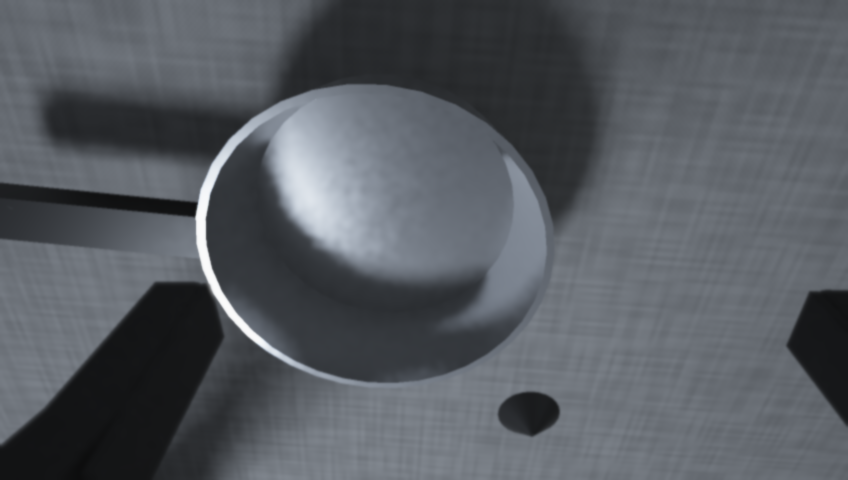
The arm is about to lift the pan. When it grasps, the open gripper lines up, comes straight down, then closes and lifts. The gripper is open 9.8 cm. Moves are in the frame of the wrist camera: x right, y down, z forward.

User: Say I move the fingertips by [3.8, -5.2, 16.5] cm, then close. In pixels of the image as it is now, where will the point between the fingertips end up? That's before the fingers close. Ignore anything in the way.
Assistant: [535, 155]

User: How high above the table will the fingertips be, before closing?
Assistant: 1.7 cm

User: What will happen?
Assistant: It swings in the fingers, since they grip too far from its center of mass.
